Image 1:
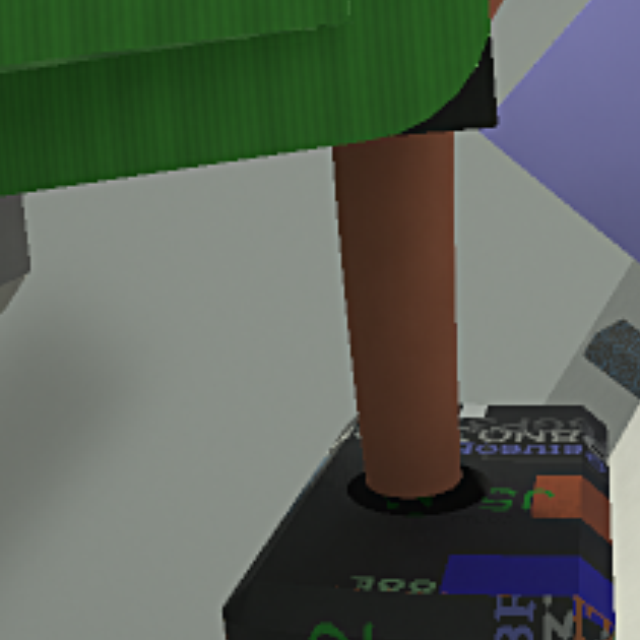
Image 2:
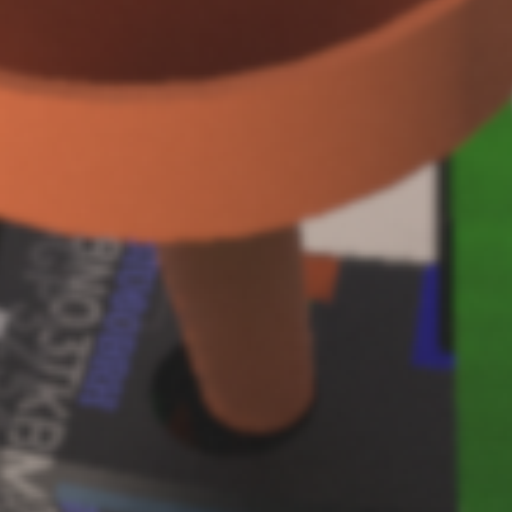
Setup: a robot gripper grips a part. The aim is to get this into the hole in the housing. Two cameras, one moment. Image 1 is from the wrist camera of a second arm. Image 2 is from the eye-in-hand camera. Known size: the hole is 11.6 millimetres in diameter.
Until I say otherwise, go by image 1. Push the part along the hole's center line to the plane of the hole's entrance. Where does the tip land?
(414, 495)
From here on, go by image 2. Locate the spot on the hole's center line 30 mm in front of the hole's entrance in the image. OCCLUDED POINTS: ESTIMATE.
(185, 170)
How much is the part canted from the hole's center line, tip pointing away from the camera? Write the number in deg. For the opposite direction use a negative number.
+1
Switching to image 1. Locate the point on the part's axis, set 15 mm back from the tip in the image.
(400, 292)
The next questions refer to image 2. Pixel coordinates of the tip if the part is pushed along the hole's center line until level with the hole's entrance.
(260, 395)
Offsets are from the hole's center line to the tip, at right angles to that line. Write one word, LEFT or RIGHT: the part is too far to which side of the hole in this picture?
RIGHT
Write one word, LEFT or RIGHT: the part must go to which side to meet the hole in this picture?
LEFT
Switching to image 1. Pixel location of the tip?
(413, 478)
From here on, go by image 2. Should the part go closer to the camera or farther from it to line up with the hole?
Farther
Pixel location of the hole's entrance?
(233, 391)
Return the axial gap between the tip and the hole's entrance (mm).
1.5
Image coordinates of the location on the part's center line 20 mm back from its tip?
(231, 255)
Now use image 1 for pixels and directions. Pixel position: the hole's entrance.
(419, 486)
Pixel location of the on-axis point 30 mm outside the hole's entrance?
(406, 109)
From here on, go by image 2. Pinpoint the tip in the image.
(258, 387)
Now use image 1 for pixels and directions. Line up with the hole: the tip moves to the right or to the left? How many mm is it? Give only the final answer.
0.4 mm right
